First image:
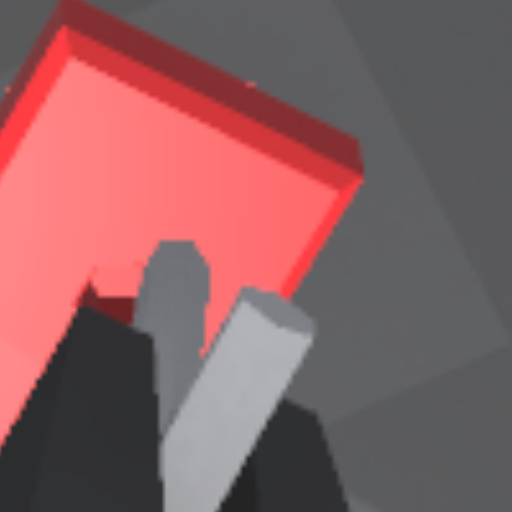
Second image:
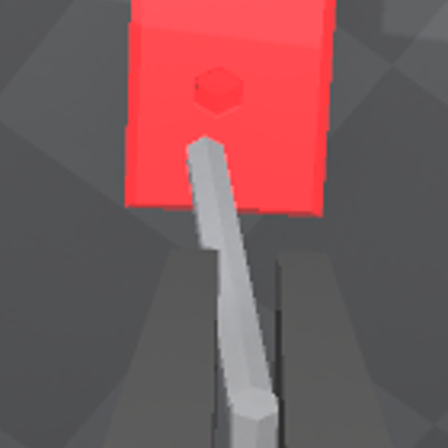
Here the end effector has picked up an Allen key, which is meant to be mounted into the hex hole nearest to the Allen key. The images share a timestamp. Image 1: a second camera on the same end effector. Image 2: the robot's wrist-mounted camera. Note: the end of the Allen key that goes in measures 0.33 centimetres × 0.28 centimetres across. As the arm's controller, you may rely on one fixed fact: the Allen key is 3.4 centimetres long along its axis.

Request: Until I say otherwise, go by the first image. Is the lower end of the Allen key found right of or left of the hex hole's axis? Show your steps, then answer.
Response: Tip at (177, 269), hex hole at (120, 302)
Gap along the axis ≈ 2.7 mm
Pushed straight in, it lands at (176, 243)
Its miss has a component of 56.9 px right
Scale that way ≈ 21.19 px/mm
Offset = 56.9 / 21.19 = 2.7 mm
Answer: Right
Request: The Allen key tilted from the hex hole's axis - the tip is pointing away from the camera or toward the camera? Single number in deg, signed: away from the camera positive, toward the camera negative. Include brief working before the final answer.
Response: If it were straight, the Allen key would be seen about 27° from end-on
It's seen about 20° from end-on
Its rear end leans 27 - 20 = 7° toward the camera, so its tip points away from the camera
Answer: 7
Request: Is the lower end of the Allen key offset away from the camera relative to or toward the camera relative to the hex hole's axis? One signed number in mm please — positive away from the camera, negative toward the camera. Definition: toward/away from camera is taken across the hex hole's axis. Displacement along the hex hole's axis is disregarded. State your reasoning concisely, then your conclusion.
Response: The first image: tip at (177, 269), hex hole at (120, 302)
The second image: tip at (204, 153), hex hole at (217, 92)
Let g be the gap along the axis, d the offset away from the first image's camera, and s the offset to the right in the first image
s ≈ 2.7 mm
In the first image it looks -1.5 mm out along the axis: 0.47 g + 0.88 d - 0.02 s = -1.5
In the second image it looks 4.7 mm out along the axis: 0.4 g - 0.8 d + 0.44 s = 4.7
Solving: g = 2.7 mm, d = -3.1 mm
Answer: -3.1
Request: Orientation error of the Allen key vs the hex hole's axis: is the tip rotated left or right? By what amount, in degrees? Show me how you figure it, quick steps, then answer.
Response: Tip at (177, 269)
10 mm back along its center line: (165, 348)
If it were straight, that would be at (180, 377)
The difference has a component of 14.8 px left
At about 23.21 px/mm, that's 14.8 / 23.21 = 0.6 mm
Its rear end leans asin(0.6 / 10) = 3° that way, so its tip points right
Answer: 3° right
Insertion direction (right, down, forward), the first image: [0.04, -0.27, 0.96]
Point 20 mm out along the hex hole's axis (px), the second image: (212, 210)
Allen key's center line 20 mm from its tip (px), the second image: (231, 305)
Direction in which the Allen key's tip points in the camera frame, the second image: [-0.08, -0.36, 0.93]
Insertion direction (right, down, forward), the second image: [0.04, -0.27, 0.96]
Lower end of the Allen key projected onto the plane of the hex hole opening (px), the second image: (205, 138)
